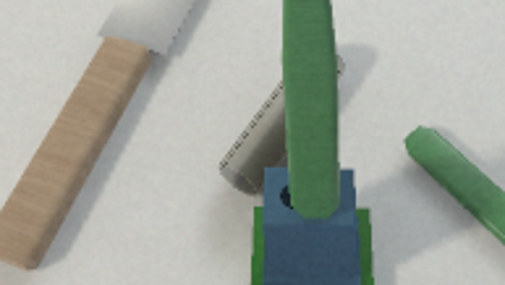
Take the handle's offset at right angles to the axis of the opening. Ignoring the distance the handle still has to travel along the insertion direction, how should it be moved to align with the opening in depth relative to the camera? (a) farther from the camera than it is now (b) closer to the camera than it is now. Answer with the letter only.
a
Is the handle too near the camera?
Yes
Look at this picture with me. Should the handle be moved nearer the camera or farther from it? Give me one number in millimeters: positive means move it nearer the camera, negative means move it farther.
-5.0 mm
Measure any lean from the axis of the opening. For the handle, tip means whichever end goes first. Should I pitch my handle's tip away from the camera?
Yes.
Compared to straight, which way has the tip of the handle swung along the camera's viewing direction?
Toward the camera
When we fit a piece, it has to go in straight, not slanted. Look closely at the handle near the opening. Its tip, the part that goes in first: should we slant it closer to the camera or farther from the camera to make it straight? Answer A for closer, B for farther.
B
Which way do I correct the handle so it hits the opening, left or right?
left
